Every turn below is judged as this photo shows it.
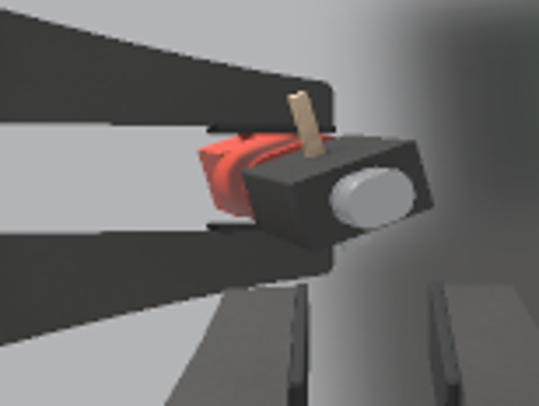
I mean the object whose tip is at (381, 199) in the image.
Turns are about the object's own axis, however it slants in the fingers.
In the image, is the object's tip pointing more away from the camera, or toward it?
toward
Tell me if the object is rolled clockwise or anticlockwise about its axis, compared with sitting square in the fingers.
anticlockwise
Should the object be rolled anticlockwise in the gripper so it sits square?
no
